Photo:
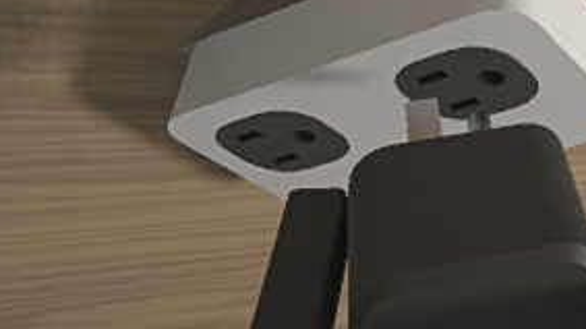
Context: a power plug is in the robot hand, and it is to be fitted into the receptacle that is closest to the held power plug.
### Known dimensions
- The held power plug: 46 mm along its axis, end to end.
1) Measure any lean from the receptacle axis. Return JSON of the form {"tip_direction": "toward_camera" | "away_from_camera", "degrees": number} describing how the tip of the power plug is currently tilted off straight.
{"tip_direction": "away_from_camera", "degrees": 23.1}
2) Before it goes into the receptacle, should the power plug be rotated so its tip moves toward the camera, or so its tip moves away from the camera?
It should be rotated so its tip moves toward the camera.
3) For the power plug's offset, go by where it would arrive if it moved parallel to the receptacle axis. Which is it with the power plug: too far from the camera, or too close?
Too close to the camera, 4.6 mm.
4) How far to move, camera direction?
4.6 mm away from the camera.
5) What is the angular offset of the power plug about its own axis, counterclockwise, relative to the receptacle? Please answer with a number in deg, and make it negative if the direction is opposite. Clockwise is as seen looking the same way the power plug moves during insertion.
-30.9
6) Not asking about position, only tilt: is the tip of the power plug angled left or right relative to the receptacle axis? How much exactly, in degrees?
left, 9.7°
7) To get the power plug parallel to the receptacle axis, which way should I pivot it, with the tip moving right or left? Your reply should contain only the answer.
right
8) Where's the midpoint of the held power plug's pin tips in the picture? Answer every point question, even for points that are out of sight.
(448, 124)
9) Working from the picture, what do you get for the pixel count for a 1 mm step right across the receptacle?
4.7
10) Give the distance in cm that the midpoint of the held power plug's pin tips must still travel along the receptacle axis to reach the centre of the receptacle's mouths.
1.12 cm
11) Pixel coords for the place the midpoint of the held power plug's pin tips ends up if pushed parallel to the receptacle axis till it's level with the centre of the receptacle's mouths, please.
(452, 73)
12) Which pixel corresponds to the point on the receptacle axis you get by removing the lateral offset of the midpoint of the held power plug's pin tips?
(463, 135)
